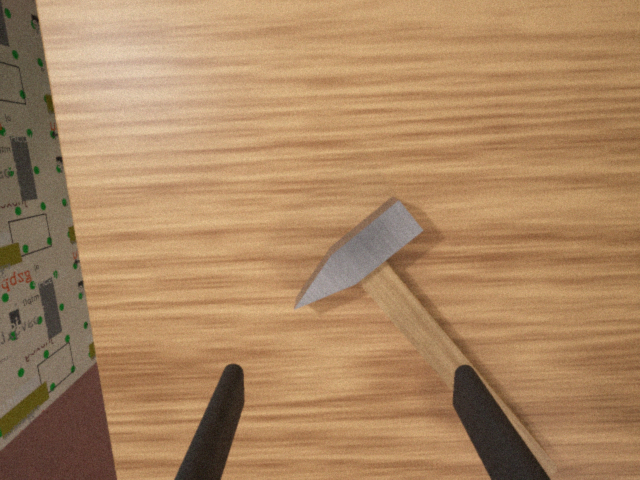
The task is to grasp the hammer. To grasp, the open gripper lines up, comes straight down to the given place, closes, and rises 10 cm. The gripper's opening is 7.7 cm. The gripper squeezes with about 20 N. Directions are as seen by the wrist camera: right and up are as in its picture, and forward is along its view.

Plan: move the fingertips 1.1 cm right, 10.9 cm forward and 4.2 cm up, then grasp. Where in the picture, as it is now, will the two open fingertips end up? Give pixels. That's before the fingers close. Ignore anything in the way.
(292, 260) and (415, 260)

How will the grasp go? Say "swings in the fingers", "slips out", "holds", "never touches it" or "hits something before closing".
holds

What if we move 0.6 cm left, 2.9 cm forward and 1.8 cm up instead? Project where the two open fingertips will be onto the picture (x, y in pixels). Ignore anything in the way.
(242, 322) and (419, 322)

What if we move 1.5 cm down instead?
(244, 427) and (453, 428)
